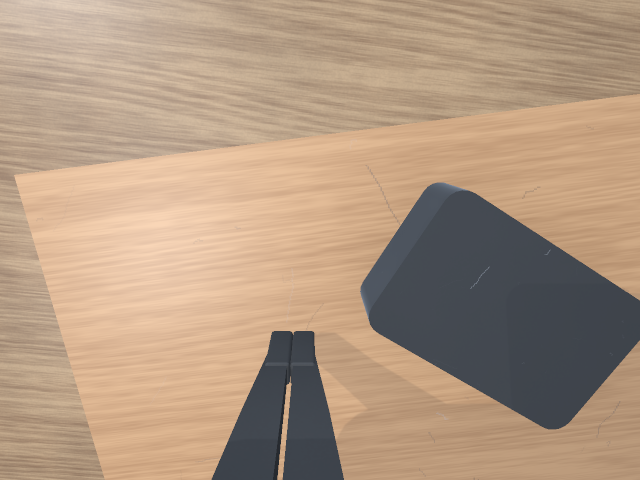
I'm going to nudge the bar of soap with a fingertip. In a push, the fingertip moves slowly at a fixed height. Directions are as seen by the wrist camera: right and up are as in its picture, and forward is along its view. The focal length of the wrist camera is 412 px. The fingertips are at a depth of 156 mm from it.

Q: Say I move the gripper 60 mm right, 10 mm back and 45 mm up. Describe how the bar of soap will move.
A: It slides, and turns clockwise by about 35° (seen from above).

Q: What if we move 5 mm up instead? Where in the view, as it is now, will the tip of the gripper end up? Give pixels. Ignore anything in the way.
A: (293, 326)

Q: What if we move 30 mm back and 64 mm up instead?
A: (286, 155)

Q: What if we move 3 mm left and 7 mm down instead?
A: (284, 359)

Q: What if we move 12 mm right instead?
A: (325, 340)
